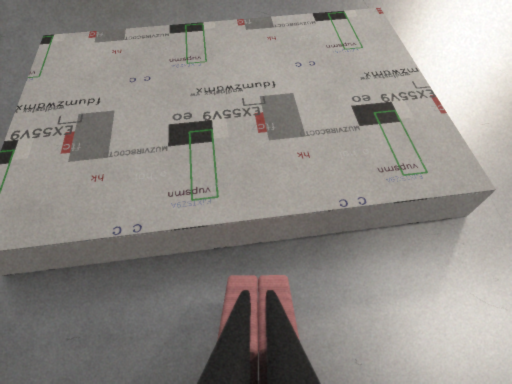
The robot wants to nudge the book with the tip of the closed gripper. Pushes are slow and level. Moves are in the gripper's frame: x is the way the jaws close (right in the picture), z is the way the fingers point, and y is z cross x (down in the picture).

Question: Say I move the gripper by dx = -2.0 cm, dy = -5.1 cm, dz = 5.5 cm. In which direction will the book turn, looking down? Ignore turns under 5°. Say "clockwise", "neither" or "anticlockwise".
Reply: clockwise

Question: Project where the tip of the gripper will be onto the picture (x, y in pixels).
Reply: [213, 135]

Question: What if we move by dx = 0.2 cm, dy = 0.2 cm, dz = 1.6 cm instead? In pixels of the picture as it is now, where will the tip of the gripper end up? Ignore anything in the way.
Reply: [261, 276]
